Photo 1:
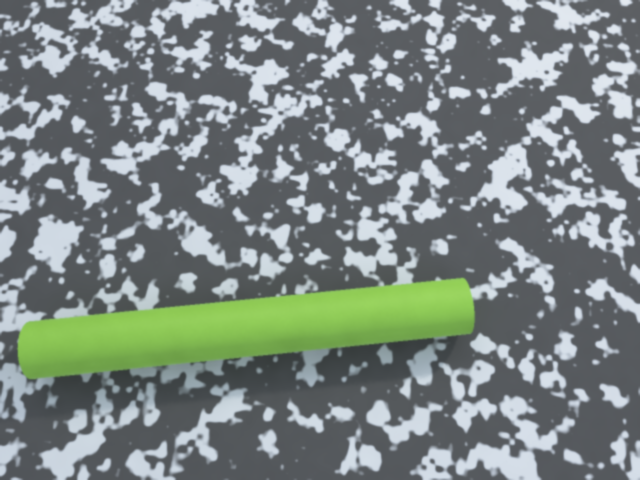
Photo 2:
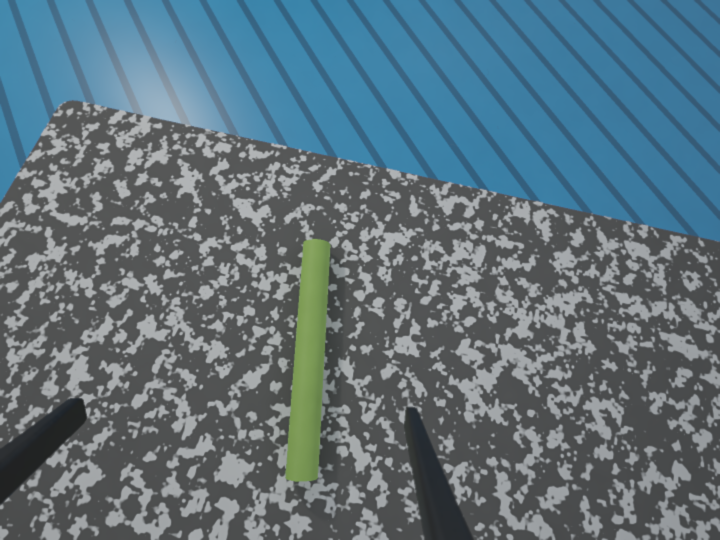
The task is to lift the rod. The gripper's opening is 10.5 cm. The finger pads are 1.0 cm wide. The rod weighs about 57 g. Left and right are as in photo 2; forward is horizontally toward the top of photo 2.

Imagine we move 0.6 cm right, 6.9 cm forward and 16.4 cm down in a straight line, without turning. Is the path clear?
No
